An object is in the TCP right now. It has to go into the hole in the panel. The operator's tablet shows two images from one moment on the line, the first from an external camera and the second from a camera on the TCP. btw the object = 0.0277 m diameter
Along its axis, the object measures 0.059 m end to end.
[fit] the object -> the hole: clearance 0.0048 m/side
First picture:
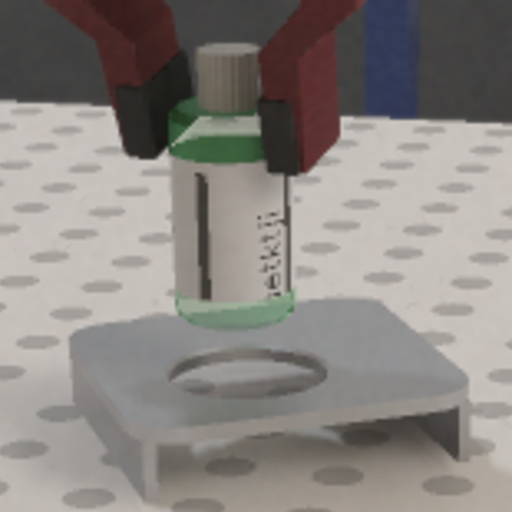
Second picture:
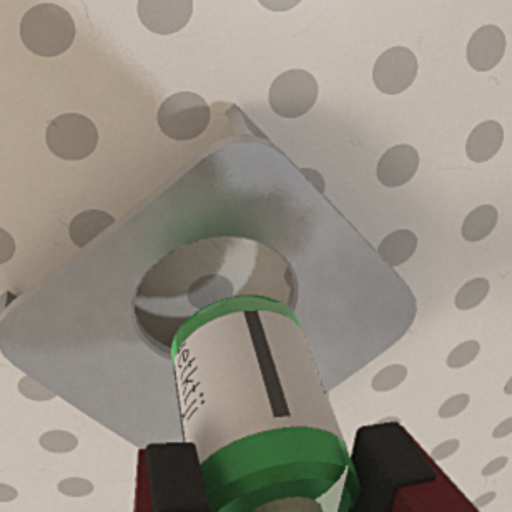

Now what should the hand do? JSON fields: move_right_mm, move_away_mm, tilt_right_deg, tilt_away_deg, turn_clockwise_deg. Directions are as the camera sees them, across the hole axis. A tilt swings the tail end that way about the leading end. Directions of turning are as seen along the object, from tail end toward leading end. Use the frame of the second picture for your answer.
{"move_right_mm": -2.3, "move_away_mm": 0.7, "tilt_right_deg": 0, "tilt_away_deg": 0, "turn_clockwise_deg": 0}
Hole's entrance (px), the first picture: (247, 371)
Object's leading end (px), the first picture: (235, 315)
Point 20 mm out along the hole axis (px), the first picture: (245, 286)
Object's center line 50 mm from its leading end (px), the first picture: (229, 92)
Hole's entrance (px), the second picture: (215, 305)
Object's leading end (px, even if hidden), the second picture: (235, 339)
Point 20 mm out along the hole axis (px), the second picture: (229, 364)
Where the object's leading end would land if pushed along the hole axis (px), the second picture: (225, 300)
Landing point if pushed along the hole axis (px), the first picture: (237, 371)
